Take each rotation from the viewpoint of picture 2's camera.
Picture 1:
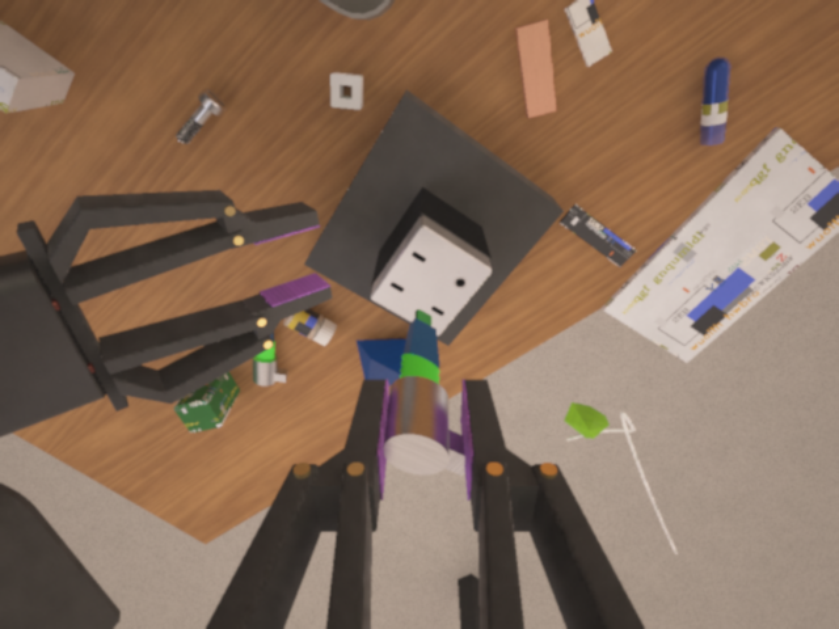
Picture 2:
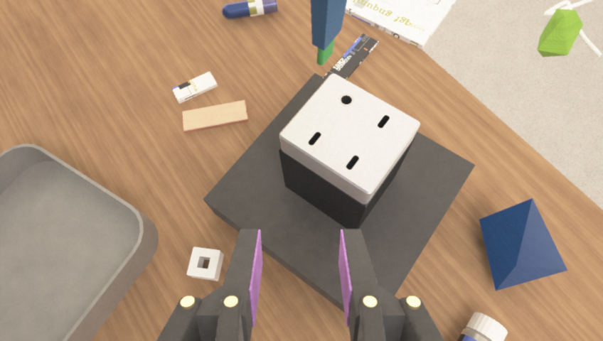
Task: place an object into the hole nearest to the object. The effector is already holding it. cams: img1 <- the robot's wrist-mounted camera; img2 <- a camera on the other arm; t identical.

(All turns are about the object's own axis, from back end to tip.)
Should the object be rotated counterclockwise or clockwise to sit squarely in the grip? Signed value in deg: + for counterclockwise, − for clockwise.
32
